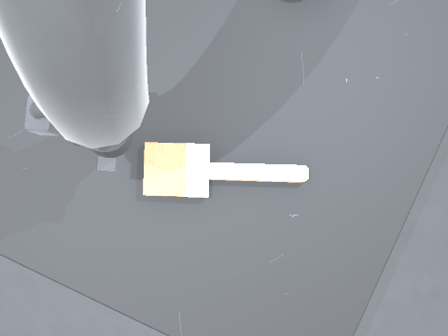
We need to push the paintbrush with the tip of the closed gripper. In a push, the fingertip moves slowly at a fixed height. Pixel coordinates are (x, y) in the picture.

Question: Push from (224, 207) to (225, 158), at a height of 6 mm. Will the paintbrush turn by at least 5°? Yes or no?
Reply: Yes
